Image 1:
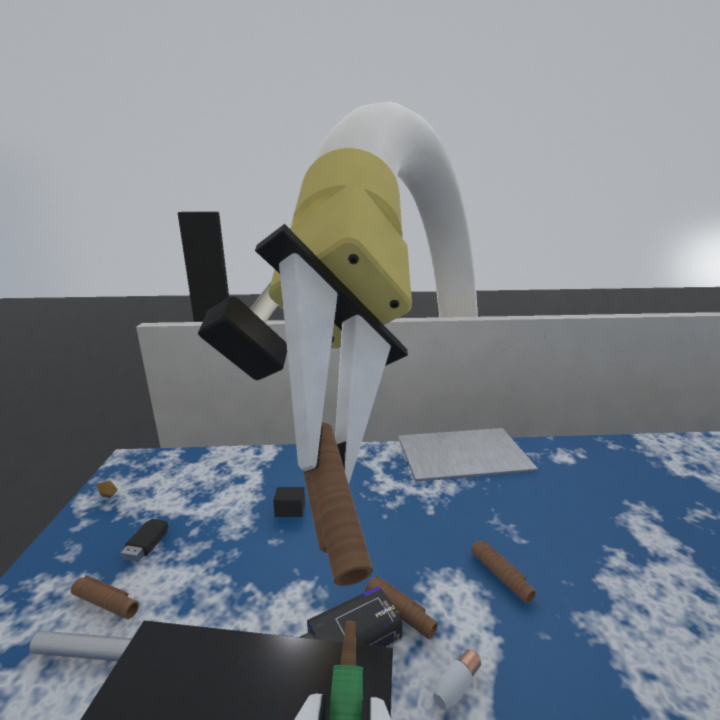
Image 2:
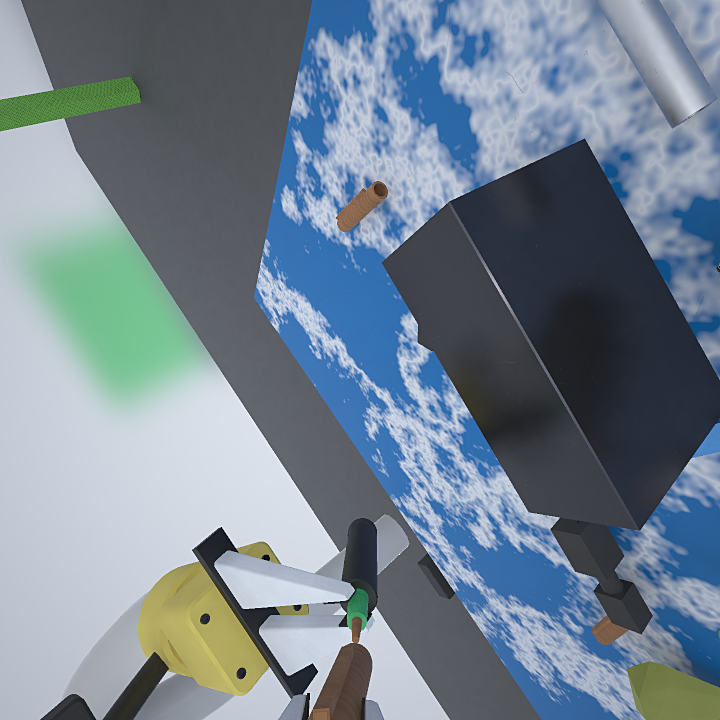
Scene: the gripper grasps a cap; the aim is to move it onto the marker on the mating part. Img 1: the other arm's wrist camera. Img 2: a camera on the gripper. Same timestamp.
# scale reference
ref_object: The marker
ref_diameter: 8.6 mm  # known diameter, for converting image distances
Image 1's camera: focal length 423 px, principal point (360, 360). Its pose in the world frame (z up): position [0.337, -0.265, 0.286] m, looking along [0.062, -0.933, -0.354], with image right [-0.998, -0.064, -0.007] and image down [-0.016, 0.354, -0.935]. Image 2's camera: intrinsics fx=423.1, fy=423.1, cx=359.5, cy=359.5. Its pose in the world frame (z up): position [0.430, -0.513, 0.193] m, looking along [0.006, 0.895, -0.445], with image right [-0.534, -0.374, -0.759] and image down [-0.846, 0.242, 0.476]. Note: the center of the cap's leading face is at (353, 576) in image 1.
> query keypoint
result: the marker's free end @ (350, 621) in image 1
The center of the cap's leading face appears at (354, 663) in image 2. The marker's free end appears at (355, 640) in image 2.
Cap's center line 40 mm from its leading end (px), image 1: (326, 467)
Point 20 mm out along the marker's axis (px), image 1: (355, 547)
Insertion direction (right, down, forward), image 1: [-0.05, 0.76, -0.65]
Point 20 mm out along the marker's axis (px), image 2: (352, 682)
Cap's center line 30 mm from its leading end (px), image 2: (341, 703)
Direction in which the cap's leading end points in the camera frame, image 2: [0.11, 0.32, 0.94]
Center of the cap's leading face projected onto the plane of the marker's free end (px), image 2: (355, 640)
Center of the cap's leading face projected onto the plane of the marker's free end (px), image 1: (351, 621)
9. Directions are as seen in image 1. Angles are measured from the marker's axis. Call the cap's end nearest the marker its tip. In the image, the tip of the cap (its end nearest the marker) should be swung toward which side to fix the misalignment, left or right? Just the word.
left
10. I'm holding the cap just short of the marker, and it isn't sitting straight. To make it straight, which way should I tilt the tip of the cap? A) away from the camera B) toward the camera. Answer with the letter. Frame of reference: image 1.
A
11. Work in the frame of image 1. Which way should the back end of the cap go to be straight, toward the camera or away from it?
Toward the camera, by 8°.
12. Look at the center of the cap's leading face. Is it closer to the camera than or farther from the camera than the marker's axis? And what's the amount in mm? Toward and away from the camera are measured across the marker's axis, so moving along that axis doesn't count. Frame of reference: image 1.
0.0 mm
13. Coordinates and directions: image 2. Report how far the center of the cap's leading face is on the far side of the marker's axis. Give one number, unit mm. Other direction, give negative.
0.1
